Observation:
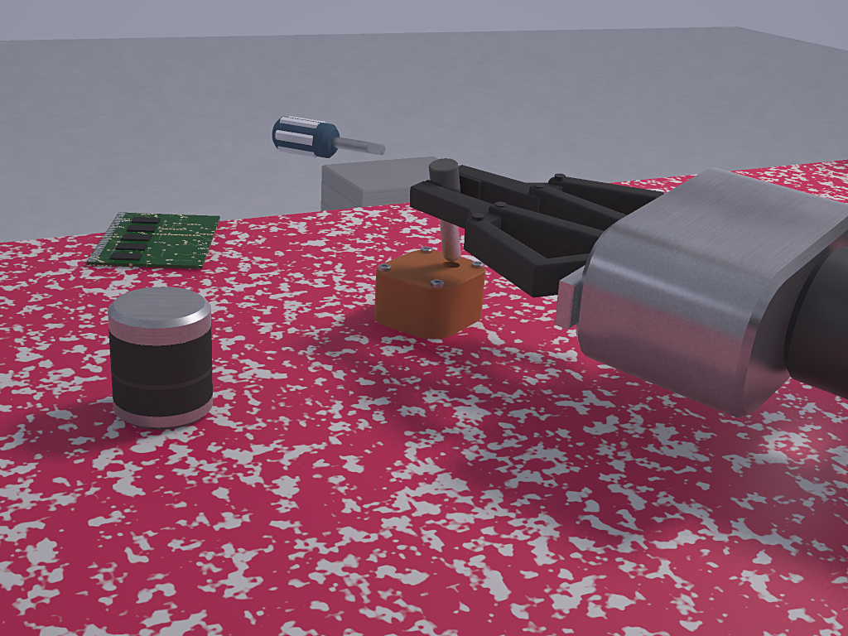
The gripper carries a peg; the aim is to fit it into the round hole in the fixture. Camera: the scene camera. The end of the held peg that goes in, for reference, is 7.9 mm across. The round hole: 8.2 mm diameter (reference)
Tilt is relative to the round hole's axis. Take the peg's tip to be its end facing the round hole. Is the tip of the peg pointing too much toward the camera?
No

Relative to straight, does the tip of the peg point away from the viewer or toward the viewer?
away

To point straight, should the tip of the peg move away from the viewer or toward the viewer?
toward

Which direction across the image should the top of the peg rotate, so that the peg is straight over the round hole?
Right

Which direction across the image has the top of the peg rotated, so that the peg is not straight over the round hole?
Left

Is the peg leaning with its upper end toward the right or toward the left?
Its upper end is leaning toward the left.
